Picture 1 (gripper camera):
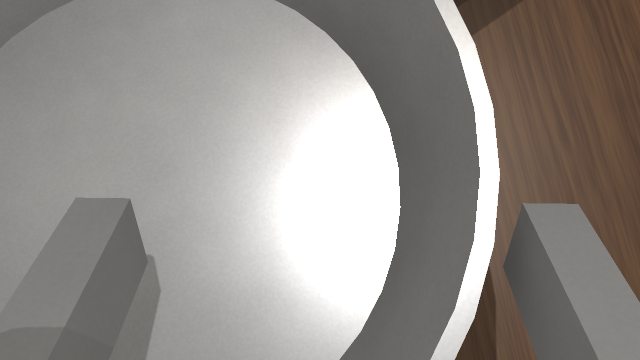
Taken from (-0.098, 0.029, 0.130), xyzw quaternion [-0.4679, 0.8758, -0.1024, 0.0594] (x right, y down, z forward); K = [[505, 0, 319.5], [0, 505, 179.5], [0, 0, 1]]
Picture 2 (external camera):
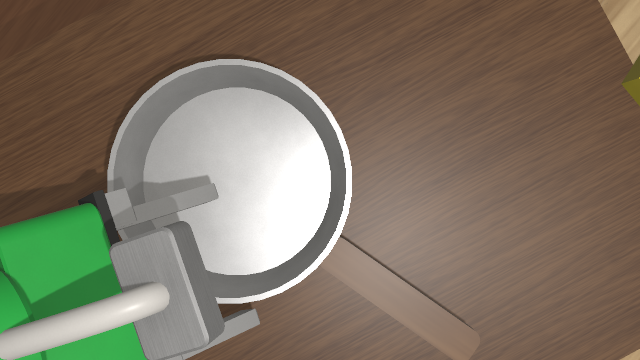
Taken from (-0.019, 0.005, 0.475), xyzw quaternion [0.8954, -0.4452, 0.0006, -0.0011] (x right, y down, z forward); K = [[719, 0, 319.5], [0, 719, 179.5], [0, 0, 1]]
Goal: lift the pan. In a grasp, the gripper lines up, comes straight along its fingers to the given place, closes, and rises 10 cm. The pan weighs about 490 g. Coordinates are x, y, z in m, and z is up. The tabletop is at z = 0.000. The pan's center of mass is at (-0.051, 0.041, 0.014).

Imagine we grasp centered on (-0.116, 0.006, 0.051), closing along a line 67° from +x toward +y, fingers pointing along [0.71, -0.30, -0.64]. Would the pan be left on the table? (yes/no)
yes
